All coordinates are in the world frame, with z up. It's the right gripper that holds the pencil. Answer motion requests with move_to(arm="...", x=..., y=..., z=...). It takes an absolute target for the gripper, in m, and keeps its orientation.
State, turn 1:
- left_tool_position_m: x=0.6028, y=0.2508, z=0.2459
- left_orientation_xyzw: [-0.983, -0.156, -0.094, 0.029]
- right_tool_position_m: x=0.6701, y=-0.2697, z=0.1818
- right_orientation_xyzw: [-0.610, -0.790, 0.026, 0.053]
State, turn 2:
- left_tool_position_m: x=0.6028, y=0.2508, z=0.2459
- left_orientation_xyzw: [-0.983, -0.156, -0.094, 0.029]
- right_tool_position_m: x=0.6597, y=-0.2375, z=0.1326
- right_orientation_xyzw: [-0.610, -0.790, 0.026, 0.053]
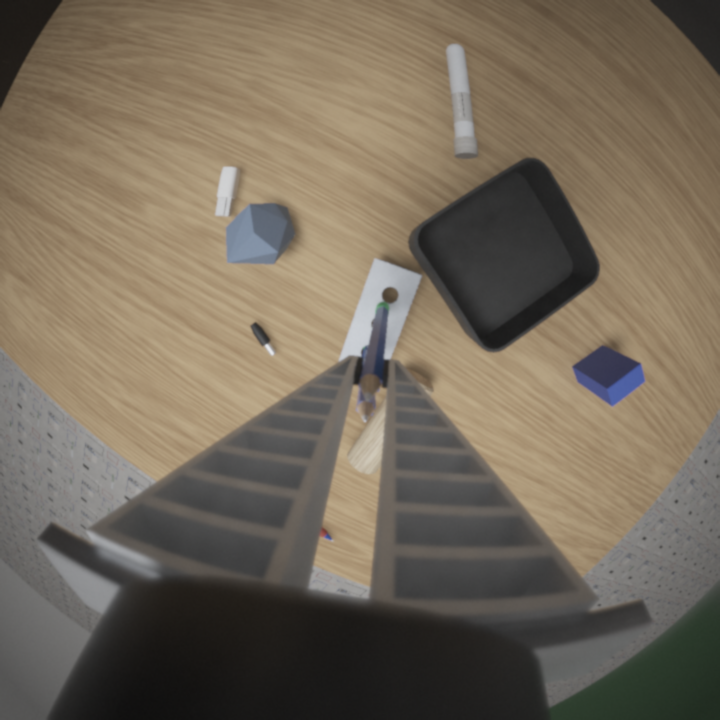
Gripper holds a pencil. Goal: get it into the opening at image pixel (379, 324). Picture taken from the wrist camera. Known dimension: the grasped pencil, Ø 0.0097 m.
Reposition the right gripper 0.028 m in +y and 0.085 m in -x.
move_to(arm="right", x=0.5747, y=-0.2095, z=0.1326)
